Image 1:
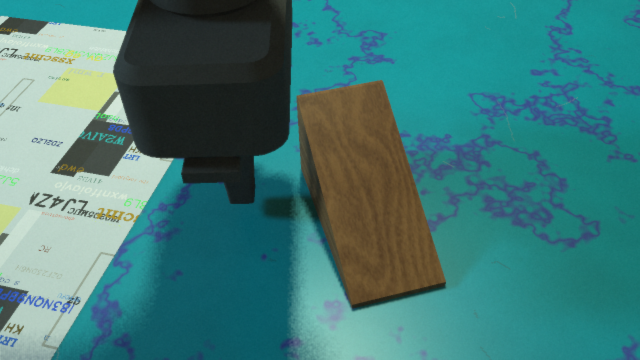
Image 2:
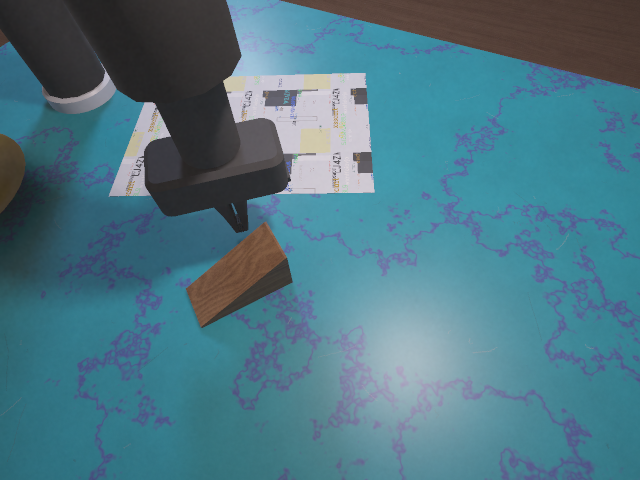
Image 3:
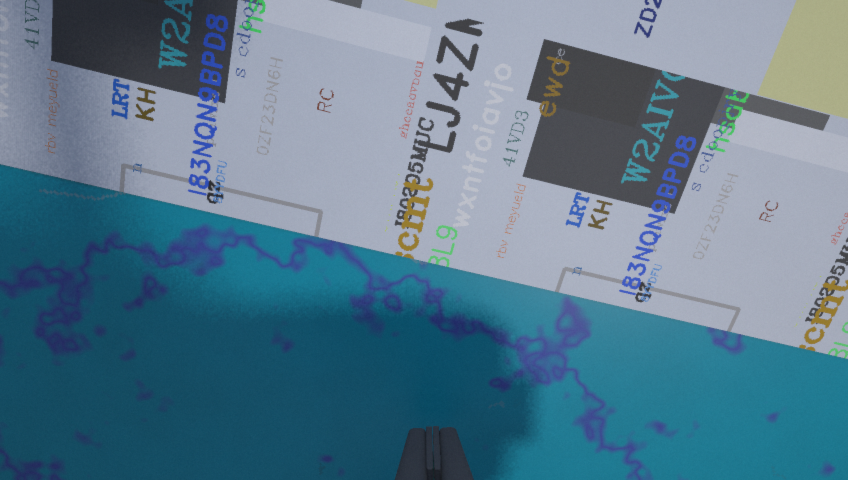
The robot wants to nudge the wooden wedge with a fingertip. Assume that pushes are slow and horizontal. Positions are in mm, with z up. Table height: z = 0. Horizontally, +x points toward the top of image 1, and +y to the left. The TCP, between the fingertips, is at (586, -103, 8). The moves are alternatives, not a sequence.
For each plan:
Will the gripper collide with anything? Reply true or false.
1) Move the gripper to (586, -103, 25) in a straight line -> false
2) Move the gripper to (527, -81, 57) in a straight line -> false
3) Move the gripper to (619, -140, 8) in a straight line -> true
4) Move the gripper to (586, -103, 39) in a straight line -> false
